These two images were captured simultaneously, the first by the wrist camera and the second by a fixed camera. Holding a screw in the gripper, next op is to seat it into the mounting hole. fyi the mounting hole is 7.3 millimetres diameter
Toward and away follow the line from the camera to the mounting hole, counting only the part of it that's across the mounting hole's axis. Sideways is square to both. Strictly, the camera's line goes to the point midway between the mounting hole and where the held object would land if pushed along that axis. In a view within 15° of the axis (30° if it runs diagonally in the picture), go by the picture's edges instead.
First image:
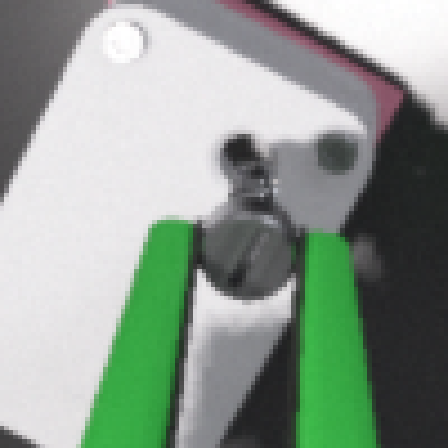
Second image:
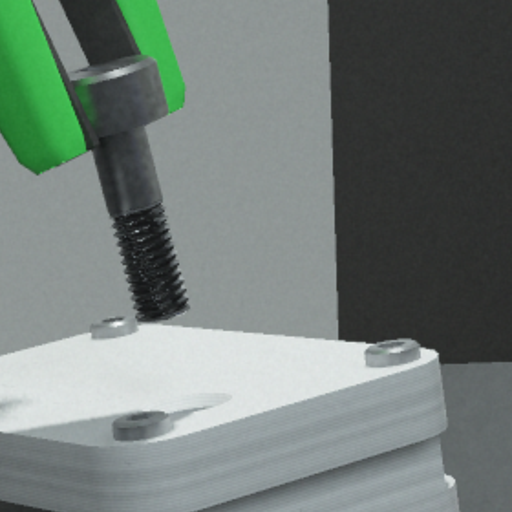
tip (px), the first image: [253, 180]
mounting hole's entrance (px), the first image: [243, 162]
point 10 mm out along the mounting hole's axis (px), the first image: [234, 184]
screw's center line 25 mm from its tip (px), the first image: [247, 256]
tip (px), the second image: [163, 315]
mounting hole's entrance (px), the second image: [186, 404]
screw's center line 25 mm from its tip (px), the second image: [102, 77]
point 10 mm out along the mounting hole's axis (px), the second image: [171, 310]
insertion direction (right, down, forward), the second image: [0.16, 0.95, 0.27]
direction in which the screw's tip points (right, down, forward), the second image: [0.25, 0.92, 0.30]
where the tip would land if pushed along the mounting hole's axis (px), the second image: [179, 409]
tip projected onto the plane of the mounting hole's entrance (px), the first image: [262, 158]

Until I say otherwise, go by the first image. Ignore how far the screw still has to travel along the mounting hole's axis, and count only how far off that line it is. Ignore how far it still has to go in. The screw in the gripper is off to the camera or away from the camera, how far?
To the camera, 1 mm.

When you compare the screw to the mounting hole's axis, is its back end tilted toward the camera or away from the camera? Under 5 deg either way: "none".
none

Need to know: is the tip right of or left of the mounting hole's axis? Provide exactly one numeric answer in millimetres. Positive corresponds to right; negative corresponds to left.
2

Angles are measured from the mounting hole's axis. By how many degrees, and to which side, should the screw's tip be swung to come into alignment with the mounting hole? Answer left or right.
6 degrees, right
